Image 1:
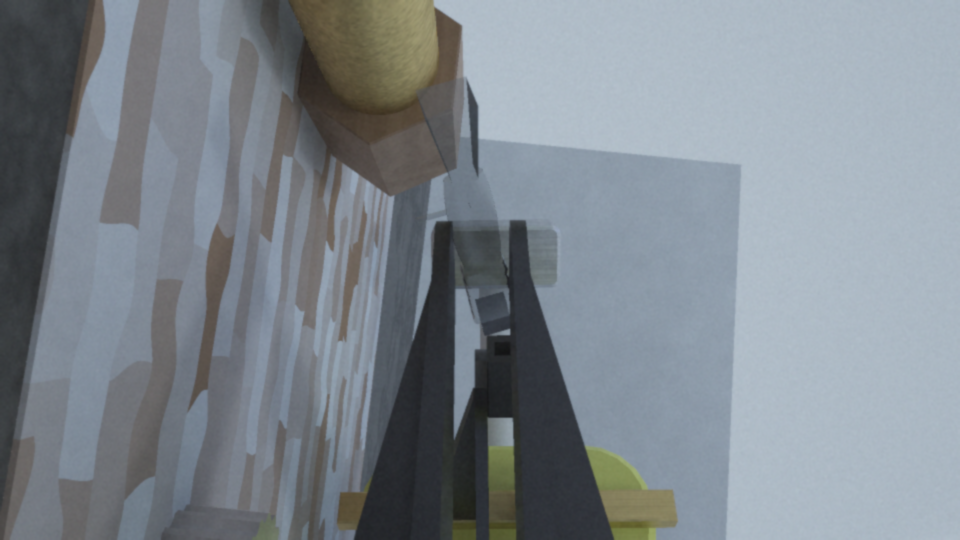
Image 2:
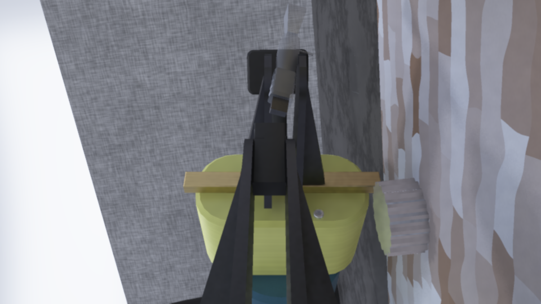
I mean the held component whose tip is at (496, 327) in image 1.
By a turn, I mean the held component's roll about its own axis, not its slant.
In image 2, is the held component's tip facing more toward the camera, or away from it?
toward

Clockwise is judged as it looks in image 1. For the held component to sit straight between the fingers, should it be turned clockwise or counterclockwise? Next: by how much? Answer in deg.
13.6° clockwise

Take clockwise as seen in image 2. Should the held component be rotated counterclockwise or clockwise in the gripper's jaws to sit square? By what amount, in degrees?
13.6° counterclockwise
